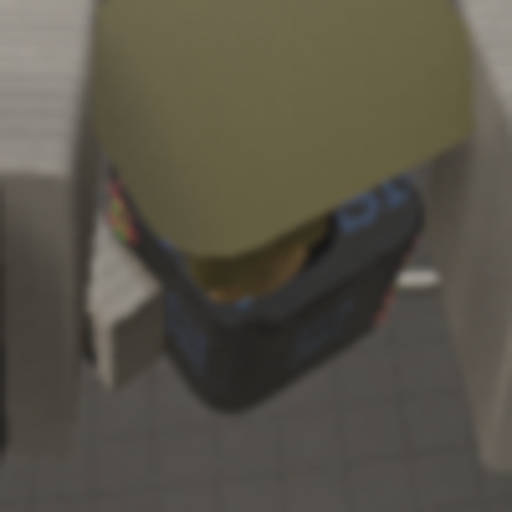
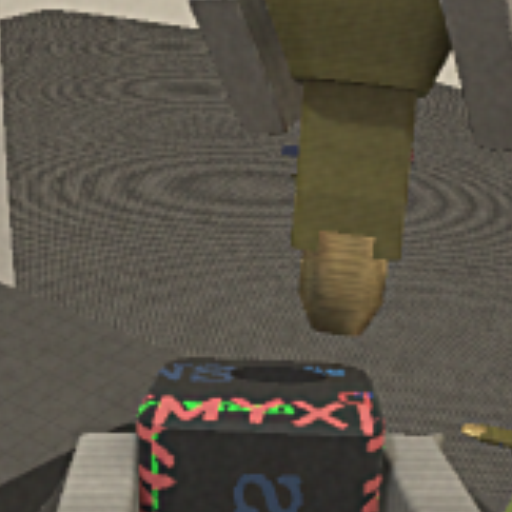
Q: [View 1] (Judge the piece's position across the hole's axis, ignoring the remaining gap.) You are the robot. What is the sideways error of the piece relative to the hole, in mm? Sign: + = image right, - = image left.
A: -3.0 mm
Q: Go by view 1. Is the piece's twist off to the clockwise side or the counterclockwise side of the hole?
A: clockwise
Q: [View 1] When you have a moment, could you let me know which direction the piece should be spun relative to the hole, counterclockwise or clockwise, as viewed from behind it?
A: Counterclockwise
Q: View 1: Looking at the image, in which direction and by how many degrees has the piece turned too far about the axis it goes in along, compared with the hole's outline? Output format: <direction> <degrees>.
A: clockwise 6
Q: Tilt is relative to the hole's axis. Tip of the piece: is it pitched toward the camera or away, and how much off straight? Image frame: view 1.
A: Away, 3°
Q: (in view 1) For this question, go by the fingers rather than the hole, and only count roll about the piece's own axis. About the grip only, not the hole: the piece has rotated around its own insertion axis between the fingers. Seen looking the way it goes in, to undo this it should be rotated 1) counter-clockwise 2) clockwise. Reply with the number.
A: 2
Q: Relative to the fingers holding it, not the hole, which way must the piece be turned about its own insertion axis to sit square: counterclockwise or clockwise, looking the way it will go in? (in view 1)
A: Clockwise
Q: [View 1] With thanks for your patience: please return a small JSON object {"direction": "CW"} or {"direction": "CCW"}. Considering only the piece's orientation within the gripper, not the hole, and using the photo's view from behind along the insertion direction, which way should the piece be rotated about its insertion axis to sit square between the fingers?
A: {"direction": "CW"}
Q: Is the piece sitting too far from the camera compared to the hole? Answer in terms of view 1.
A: No
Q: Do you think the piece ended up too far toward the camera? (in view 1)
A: Yes
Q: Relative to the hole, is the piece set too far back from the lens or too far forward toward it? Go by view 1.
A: Too far forward toward the lens, 8.6 mm.
